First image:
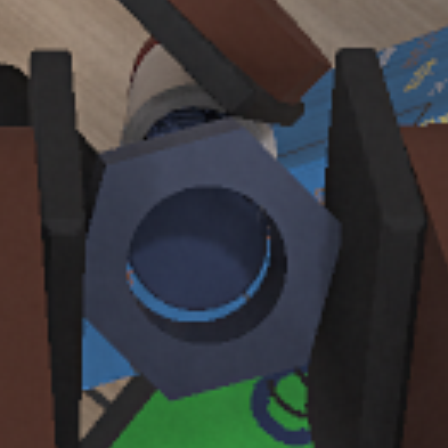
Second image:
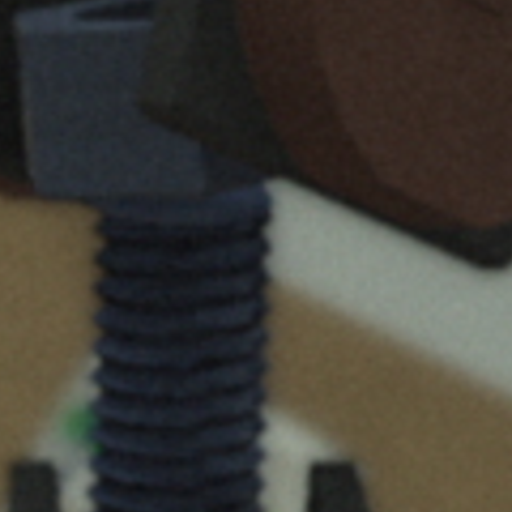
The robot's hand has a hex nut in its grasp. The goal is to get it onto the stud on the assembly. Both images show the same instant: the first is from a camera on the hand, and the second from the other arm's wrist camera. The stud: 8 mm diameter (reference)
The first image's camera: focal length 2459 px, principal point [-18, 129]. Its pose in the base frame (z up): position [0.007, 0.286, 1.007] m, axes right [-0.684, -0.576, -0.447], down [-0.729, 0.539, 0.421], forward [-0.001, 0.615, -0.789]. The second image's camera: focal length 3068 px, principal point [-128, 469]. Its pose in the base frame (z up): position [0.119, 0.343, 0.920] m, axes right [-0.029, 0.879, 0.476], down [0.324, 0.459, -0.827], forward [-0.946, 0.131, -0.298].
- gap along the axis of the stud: 0.9 mm
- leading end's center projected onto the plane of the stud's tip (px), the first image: [194, 243]
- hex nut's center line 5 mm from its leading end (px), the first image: [203, 260]
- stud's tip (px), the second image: [183, 191]
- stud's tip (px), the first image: [196, 243]
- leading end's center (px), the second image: [186, 170]
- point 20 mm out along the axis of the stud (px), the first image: [196, 325]

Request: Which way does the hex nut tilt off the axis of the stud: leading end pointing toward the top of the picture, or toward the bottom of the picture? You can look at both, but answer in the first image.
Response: down

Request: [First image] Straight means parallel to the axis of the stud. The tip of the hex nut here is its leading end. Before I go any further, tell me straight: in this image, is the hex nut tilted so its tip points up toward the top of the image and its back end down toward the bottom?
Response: No
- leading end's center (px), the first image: [194, 246]
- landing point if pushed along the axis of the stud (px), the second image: [186, 191]

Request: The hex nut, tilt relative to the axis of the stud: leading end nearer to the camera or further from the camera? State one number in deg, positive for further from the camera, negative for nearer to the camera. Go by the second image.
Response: -1
